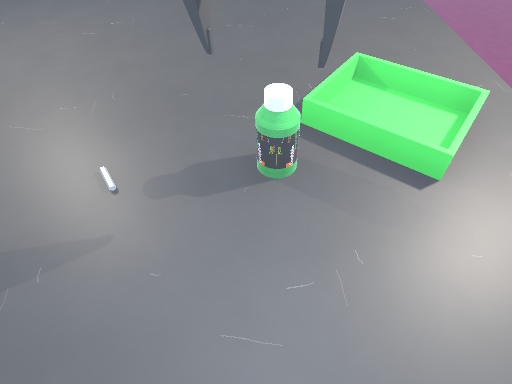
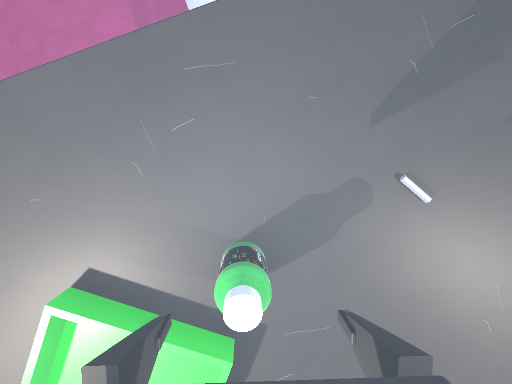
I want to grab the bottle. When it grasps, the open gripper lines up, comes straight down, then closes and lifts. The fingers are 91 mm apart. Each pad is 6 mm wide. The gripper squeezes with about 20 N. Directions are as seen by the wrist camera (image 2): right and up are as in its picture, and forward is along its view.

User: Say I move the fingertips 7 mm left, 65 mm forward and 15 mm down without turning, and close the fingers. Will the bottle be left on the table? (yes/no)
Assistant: no
